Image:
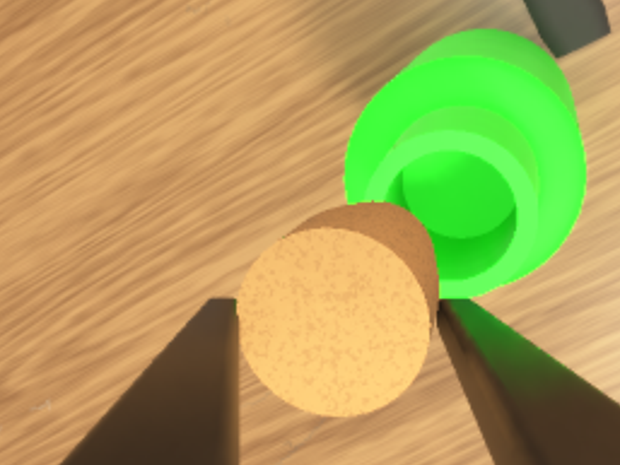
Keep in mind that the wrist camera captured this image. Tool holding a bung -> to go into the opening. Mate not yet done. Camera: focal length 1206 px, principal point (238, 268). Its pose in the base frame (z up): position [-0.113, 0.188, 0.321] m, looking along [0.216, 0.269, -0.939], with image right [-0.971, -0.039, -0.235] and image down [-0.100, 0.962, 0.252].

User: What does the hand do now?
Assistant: Tilt the bung's tail end 2° to the right, pivoting on its leading end. Shift the bung 8.2 mm to the right and 0.7 mm toward the bottom of the picture. Then push it straight in.
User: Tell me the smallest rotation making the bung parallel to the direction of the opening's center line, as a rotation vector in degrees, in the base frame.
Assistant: [0, -2, 0]
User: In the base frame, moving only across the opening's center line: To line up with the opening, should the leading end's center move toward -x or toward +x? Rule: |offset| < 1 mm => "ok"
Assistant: -x
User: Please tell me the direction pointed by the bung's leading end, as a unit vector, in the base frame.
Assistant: [-0.04, 0.00, -1.00]
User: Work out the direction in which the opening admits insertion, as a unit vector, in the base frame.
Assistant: [0.00, 0.00, -1.00]
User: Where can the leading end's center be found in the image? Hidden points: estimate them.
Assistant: (375, 258)
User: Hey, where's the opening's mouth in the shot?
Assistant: (448, 216)
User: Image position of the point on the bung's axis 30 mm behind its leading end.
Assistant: (334, 318)
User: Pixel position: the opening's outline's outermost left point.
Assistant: (382, 213)
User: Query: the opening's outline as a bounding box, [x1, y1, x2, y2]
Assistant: [382, 150, 517, 280]
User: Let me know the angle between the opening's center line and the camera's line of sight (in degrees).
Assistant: 13°
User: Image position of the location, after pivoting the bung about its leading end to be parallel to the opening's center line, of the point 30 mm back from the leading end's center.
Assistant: (343, 319)
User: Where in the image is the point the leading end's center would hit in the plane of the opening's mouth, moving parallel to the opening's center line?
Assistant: (400, 210)
